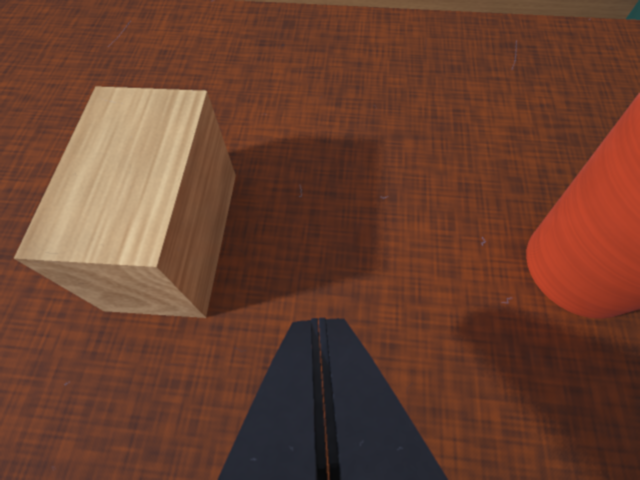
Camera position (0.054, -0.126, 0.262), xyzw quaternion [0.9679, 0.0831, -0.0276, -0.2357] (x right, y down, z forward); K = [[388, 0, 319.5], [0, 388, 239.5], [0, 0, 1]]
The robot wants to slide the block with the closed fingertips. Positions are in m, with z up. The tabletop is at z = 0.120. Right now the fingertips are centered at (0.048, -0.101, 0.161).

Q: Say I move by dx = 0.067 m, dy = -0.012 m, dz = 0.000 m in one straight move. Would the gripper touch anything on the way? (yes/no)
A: no

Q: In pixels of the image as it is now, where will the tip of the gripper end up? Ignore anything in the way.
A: (594, 429)

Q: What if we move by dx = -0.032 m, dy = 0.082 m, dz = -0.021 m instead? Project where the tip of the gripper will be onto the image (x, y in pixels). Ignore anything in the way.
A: (277, 133)

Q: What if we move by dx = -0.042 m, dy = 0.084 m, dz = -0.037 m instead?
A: (262, 153)
